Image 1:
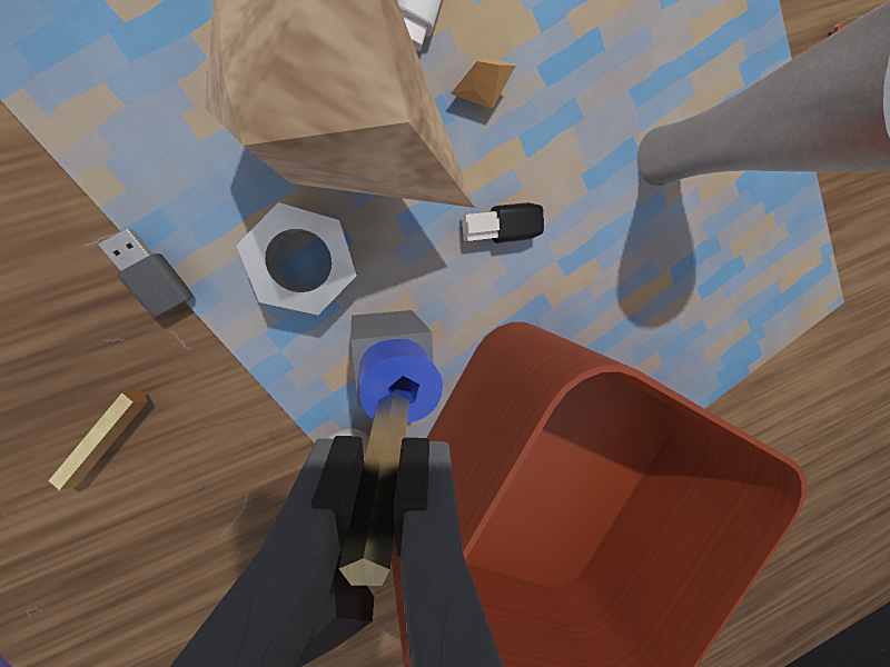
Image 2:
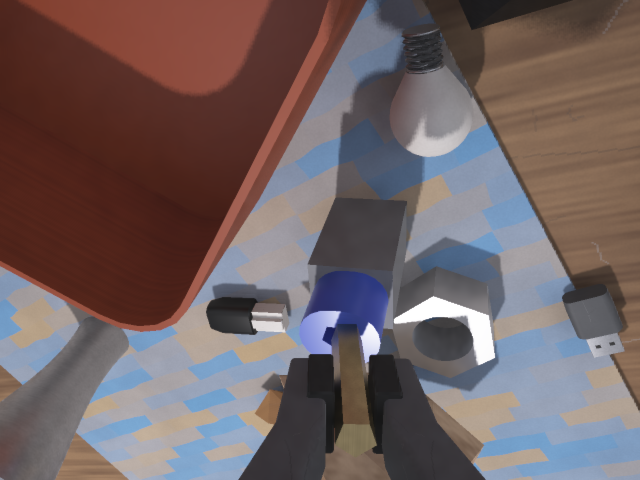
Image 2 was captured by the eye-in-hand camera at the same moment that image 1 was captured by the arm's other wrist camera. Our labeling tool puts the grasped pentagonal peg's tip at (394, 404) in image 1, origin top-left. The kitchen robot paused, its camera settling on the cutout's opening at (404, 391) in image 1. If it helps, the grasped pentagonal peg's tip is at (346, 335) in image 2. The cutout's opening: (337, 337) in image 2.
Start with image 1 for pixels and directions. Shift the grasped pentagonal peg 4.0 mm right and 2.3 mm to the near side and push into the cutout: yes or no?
No. Swing the grasped pentagonal peg's back end 16° right and 12° to the near side, pivoting on its tip. Roll it 3° counterclockwise, as seen from its back end. Then make that move, and guide it straight in.
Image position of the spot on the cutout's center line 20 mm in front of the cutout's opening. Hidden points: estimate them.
(414, 421)
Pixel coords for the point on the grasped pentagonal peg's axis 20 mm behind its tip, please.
(385, 456)
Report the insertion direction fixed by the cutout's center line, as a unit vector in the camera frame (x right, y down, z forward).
[-0.23, -0.22, 0.95]
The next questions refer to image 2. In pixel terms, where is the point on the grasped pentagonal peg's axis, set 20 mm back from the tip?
(349, 371)
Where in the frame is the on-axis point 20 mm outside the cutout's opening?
(323, 386)
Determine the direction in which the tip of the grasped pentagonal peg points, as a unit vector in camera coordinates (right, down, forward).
[0.00, -0.32, 0.95]
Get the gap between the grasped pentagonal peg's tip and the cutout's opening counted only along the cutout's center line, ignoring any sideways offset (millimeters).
1.8
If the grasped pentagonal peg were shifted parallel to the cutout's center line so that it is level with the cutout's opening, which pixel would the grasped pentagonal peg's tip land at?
(347, 331)
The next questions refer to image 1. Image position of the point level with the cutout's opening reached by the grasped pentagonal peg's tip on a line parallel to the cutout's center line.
(393, 401)
